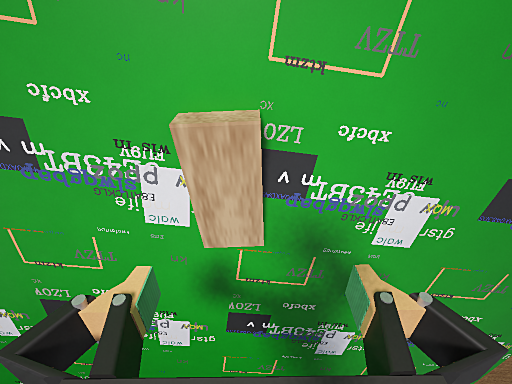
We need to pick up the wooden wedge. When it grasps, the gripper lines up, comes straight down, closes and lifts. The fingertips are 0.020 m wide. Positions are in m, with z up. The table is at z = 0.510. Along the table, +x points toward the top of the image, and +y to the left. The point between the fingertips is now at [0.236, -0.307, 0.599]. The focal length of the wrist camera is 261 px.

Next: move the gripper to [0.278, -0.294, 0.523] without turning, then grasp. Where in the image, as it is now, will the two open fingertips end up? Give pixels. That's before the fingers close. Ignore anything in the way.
[158, 135] and [302, 135]

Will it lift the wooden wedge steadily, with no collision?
Yes

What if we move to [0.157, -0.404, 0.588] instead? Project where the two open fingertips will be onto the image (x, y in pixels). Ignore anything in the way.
[332, 342] and [464, 340]

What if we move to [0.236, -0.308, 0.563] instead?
[178, 228] and [330, 227]

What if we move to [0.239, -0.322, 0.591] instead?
[192, 261] and [374, 260]

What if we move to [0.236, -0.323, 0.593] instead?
[193, 269] and [376, 268]
